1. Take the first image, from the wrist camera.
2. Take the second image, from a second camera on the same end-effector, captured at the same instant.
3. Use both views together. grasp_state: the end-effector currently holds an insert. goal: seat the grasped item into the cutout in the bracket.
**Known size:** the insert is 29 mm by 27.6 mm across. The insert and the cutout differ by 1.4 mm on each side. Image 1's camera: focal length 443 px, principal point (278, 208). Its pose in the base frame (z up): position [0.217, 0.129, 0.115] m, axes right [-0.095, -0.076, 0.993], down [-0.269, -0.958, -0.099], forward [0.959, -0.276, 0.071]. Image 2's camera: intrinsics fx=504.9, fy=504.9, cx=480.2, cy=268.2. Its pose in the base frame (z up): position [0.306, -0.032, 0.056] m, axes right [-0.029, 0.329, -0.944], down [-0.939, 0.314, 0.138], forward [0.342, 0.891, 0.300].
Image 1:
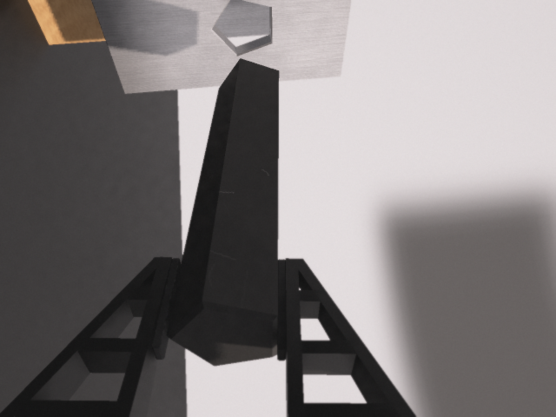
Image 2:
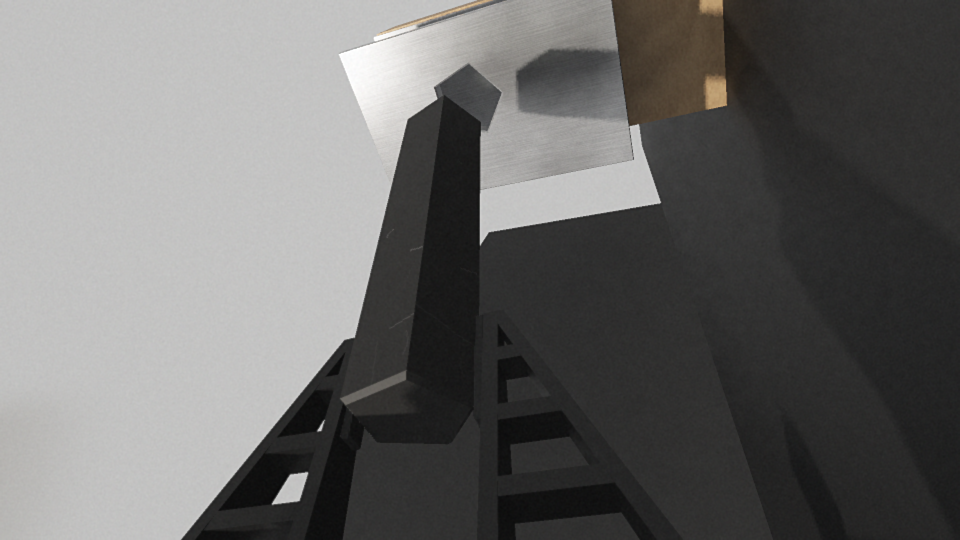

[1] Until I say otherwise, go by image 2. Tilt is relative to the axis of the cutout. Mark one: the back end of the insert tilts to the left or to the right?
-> right

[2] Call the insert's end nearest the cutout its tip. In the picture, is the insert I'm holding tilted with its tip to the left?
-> Yes

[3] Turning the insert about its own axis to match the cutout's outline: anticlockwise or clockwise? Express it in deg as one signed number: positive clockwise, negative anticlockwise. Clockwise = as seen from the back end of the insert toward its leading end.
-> -1

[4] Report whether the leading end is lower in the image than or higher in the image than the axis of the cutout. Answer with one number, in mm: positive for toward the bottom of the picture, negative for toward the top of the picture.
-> -0.8

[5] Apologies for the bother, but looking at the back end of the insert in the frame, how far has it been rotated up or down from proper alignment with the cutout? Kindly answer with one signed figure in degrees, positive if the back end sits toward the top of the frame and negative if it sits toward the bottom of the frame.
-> -9°

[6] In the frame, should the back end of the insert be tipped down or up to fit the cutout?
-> up
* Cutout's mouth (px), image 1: (244, 27)
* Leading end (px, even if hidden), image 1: (252, 87)
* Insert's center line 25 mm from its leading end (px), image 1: (249, 116)
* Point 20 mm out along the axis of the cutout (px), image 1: (247, 51)
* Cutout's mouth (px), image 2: (468, 101)
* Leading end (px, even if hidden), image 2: (444, 130)
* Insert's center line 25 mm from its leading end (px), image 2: (440, 162)
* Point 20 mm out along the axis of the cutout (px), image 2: (458, 113)
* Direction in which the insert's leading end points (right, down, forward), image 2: [0.00, -0.68, 0.74]
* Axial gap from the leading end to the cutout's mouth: 46.7 mm
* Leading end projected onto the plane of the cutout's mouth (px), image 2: (468, 99)
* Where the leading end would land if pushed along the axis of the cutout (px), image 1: (244, 29)
